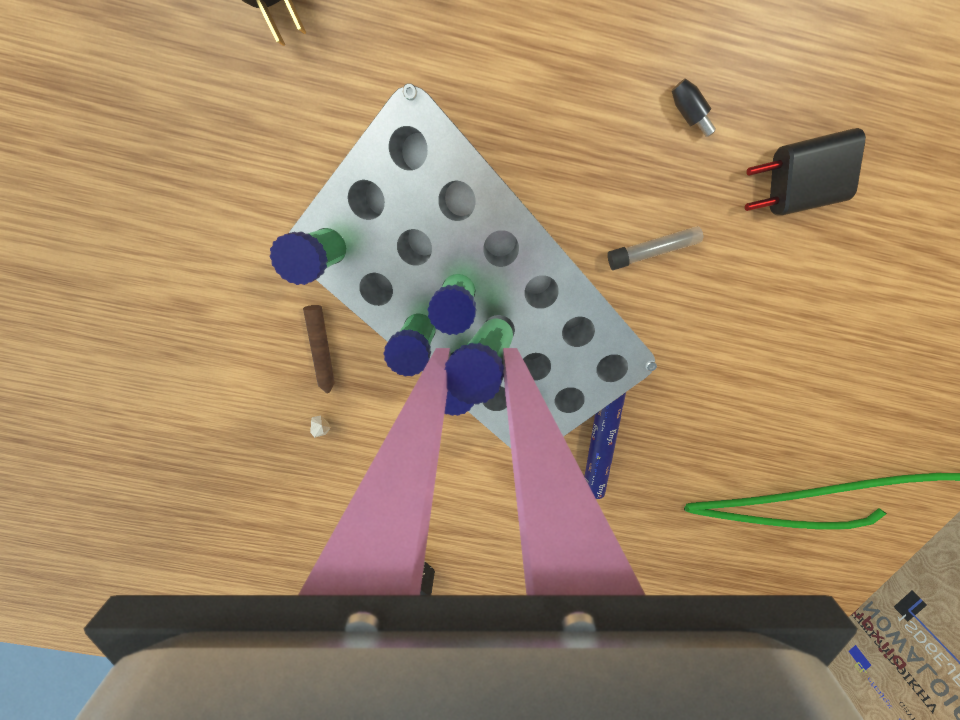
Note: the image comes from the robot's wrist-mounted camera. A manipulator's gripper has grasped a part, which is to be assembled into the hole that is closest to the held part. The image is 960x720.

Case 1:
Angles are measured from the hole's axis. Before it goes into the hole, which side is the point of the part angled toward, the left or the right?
It's angled toward the right.

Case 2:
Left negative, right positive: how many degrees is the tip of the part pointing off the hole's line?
8°

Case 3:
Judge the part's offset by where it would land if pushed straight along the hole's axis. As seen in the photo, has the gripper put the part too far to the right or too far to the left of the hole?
It has put it too far to the left.

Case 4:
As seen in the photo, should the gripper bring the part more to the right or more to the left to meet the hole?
It should bring it more to the right.

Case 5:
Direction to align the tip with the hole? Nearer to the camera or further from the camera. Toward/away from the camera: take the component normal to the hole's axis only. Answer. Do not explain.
further

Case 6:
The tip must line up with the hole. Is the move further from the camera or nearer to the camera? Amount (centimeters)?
further, 0.3 cm

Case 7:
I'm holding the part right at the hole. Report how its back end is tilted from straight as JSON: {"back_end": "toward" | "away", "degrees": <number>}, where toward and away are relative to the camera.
{"back_end": "toward", "degrees": 8}

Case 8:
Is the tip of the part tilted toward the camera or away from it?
away
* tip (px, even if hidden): (496, 334)
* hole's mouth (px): (498, 330)
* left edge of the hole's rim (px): (482, 331)
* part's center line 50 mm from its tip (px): (480, 361)
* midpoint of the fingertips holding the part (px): (476, 355)
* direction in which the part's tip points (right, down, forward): [0.18, -0.30, 0.94]
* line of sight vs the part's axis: 16 deg
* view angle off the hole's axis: 21 deg
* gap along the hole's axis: 1.5 cm
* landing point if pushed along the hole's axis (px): (496, 325)
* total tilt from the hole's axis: 11 deg
